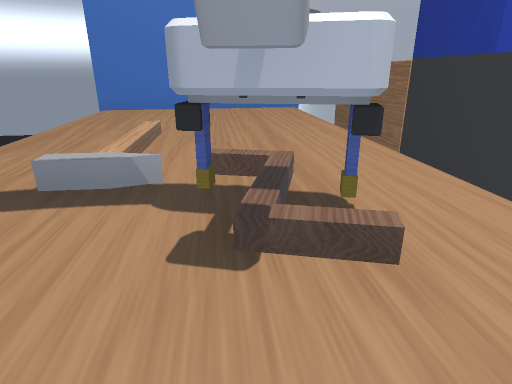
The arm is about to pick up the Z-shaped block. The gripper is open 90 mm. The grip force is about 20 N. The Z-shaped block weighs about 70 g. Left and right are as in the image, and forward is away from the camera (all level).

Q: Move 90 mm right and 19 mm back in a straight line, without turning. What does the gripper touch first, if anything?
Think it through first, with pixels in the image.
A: Path of the gripper's tip: (274, 189) to (415, 198)
Height above the table: 13 mm to 13 mm
After 33 mm, a finger hits the Z-shaped block at (254, 191).
Answer: The Z-shaped block
